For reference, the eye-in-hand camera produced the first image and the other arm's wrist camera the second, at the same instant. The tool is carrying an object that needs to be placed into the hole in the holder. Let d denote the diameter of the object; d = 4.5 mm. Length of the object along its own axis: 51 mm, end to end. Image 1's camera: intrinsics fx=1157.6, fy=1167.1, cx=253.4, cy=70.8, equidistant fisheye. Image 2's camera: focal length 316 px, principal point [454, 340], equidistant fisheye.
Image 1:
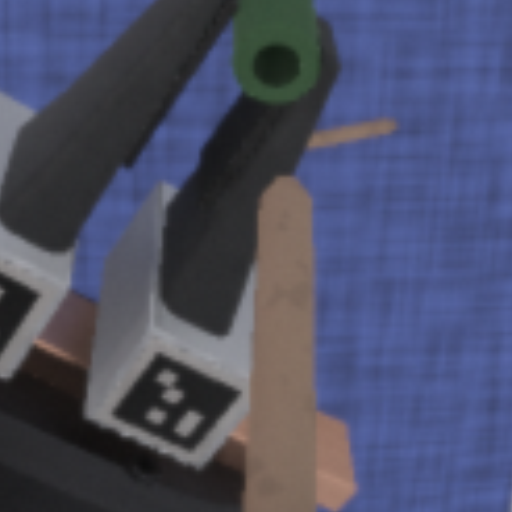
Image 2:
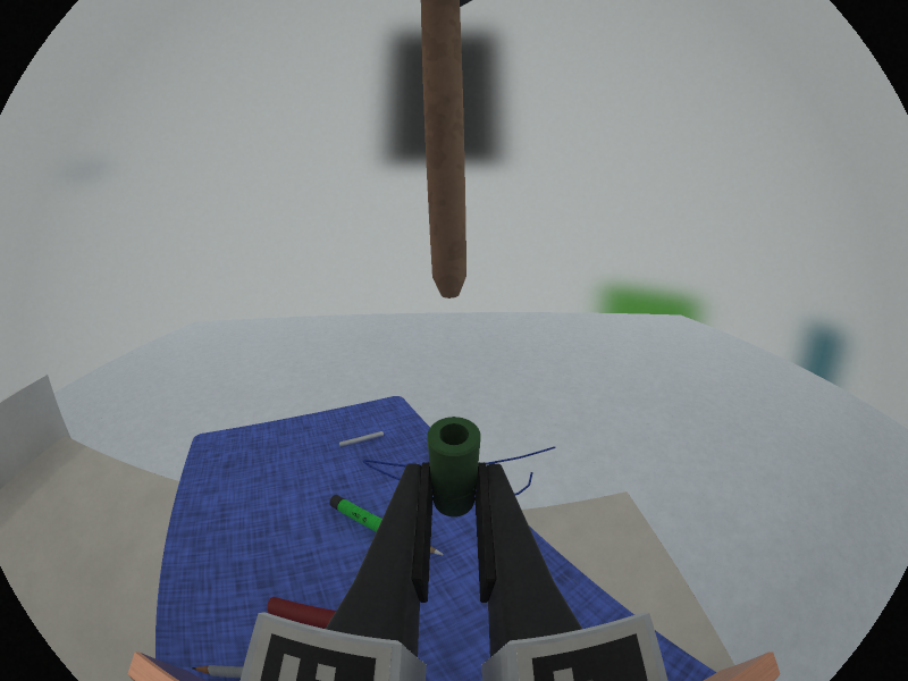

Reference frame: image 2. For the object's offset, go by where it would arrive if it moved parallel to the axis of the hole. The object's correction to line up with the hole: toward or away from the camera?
Toward

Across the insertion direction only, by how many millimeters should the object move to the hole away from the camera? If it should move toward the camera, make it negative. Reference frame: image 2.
-2 mm

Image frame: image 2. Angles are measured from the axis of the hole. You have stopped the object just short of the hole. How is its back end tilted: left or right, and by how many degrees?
Left, 2°

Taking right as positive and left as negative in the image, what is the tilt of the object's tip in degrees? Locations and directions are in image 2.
2°

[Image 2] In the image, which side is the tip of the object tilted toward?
Right
